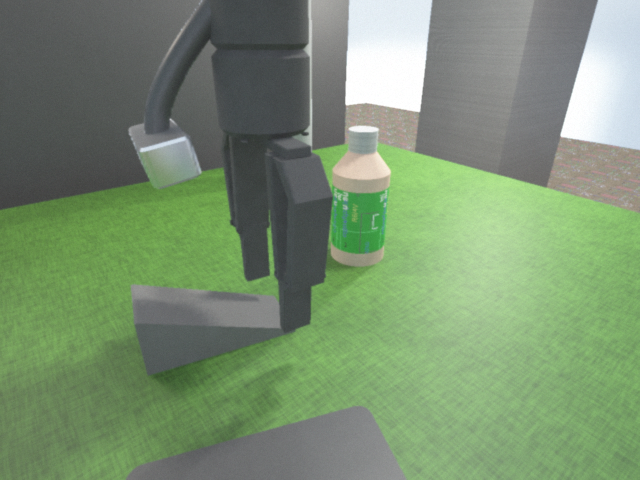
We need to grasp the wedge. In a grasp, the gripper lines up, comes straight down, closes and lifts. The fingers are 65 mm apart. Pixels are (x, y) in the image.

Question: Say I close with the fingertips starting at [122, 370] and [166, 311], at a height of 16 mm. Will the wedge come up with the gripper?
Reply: No.
